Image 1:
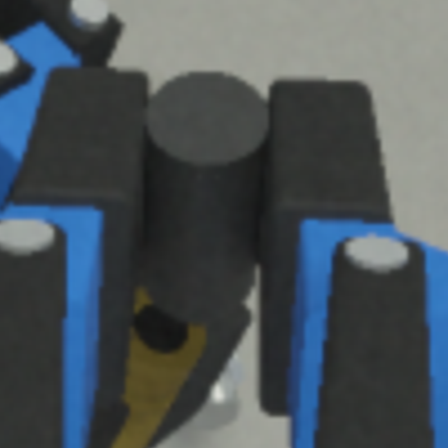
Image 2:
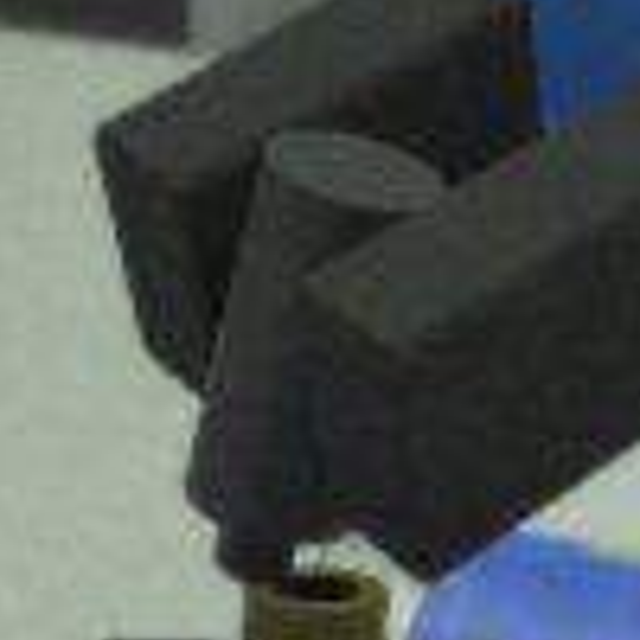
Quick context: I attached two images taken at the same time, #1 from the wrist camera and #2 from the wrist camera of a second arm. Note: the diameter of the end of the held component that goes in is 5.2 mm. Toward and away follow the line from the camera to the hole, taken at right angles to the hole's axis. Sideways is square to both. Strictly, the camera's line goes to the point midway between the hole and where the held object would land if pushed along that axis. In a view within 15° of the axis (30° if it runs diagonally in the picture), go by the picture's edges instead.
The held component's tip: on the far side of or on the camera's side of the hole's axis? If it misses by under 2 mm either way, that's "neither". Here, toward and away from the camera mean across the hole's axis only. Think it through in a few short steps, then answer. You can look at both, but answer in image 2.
Image 2: tip at (251, 565), hole at (316, 588)
Image 1: tip at (196, 305), hole at (160, 328)
Let g be the gap along the axis, d the offset away from image 2's camera, and s the offset to the right in image 2
s ≈ -4.2 mm
In image 2 it looks 1.3 mm out along the axis: 0.95 g + 0.31 d = 1.3
In image 1 it looks 2.0 mm across the axis (right is positive): 0.94 d - 0.33 s = 2.0
Solving: g = 1.2 mm, d = 0.7 mm
So: neither

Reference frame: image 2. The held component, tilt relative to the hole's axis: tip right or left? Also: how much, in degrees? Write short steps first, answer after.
Tip at (251, 565)
20 mm back along its center line: (324, 288)
If it were straight, that would be at (261, 257)
The difference has a component of 64.6 px right
At about 16.36 px/mm, that's 64.6 / 16.36 = 3.9 mm
Its tail end leans asin(3.9 / 20) = 11° that way, so its tip points left
So: Left, 11°

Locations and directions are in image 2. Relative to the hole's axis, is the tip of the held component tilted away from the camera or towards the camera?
Away

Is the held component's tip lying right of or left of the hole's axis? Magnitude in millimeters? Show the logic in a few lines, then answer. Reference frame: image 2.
Tip at (251, 565), hole at (316, 588)
Gap along the axis ≈ 1.2 mm
Pushed straight in, it lands at (250, 583)
Its miss has a component of 65.9 px left
Scale that way ≈ 15.7 px/mm
Offset = 65.9 / 15.7 = 4.2 mm
So: Left, 4.2 mm
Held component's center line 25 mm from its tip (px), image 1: (206, 138)
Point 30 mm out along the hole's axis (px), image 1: (268, 136)
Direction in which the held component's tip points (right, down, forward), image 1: [-0.07, 0.74, 0.67]
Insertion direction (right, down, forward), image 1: [-0.36, 0.70, 0.62]
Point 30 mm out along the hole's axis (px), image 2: (334, 120)
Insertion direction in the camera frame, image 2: [-0.05, 0.97, 0.24]
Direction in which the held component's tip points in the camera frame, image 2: [-0.25, 0.87, 0.43]
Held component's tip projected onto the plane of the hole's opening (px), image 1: (192, 311)

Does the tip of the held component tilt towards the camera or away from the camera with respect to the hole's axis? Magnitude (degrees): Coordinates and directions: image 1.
Away, 7°
